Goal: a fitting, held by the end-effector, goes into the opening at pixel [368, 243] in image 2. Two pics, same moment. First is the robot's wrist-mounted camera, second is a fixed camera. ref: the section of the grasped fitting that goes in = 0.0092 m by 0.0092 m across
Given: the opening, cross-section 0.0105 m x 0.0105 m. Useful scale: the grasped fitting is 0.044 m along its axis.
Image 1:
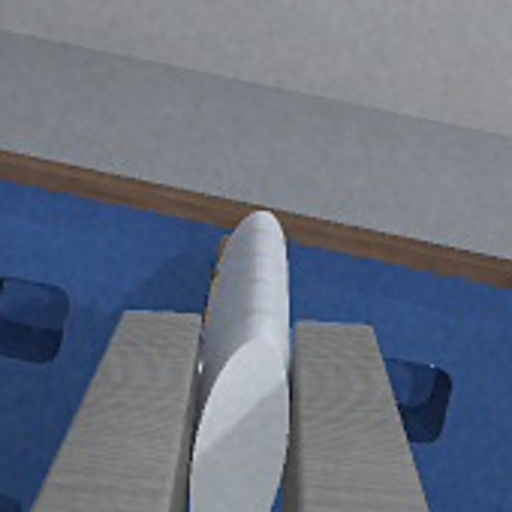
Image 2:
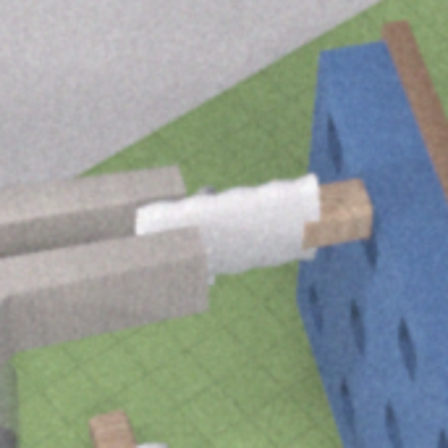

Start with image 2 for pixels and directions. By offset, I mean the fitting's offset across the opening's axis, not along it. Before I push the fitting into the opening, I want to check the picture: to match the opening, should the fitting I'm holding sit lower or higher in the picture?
lower
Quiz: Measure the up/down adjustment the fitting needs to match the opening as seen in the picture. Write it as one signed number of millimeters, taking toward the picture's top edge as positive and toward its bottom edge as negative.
-7.0 mm
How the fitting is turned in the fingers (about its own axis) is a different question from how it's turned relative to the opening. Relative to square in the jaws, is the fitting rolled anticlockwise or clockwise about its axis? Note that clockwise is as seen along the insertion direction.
clockwise
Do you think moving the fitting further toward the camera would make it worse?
Yes
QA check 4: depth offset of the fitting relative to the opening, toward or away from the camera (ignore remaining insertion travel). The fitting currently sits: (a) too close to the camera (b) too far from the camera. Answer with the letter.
a
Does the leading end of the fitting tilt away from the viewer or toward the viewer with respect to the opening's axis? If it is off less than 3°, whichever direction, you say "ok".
ok
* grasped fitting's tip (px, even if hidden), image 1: [247, 272]
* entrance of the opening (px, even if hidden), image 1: [217, 362]
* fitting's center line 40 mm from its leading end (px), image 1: [240, 430]
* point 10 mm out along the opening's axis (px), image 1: [213, 398]
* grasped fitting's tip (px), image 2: [364, 207]
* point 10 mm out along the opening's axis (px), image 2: [319, 252]
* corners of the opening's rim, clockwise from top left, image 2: [363, 206], [378, 248], [374, 280], [359, 239]
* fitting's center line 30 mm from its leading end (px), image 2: [213, 235]
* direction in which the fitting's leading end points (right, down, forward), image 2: [0.98, -0.18, 0.11]
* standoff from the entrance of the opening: 2.3 mm
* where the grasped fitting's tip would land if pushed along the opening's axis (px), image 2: [376, 205]
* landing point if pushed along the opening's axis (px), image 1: [247, 265]
